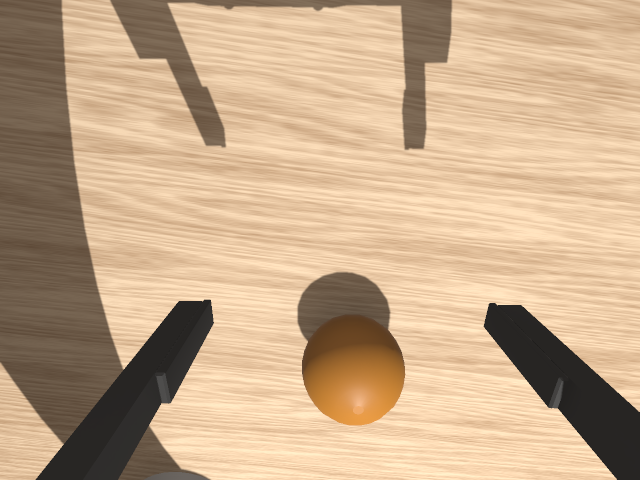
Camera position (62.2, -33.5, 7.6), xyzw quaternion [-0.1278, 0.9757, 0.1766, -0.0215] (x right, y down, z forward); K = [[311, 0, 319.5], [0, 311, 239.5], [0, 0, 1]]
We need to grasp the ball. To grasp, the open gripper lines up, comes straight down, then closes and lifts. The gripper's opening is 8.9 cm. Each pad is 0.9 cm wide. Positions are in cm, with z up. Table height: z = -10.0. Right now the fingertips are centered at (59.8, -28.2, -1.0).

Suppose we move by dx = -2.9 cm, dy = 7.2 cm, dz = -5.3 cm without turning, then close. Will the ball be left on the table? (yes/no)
no

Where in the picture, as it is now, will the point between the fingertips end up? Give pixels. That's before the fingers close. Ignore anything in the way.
(353, 374)

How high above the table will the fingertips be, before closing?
3.7 cm

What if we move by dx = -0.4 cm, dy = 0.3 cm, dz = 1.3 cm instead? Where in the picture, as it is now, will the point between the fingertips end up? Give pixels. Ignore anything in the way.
(363, 350)

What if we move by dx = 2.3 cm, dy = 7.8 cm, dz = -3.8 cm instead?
(257, 385)
